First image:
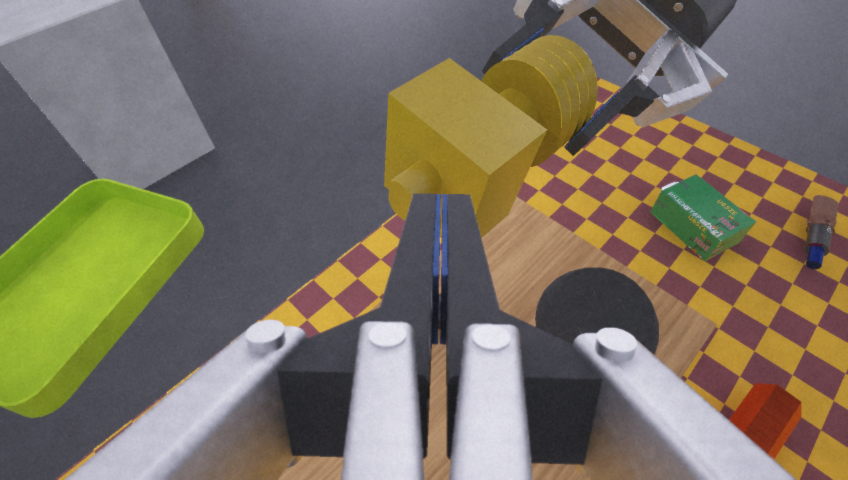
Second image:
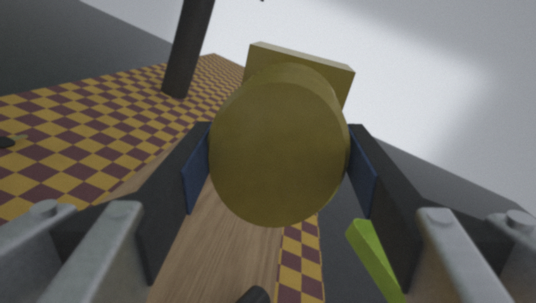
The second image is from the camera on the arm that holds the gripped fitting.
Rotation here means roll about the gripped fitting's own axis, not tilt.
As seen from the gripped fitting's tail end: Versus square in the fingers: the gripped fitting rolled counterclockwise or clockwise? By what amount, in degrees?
13 degrees clockwise
